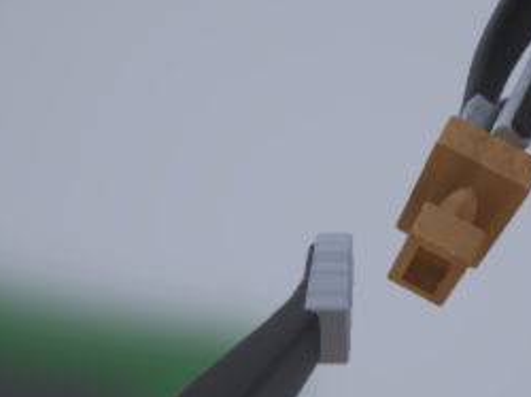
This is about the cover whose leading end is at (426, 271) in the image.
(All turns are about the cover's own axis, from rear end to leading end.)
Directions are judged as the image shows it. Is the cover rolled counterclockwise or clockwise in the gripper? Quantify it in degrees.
counterclockwise, 19 deg

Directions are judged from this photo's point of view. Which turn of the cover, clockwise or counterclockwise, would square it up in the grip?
clockwise

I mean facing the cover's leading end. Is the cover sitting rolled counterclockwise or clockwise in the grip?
counterclockwise

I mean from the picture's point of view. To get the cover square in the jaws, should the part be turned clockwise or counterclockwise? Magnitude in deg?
clockwise, 19 deg
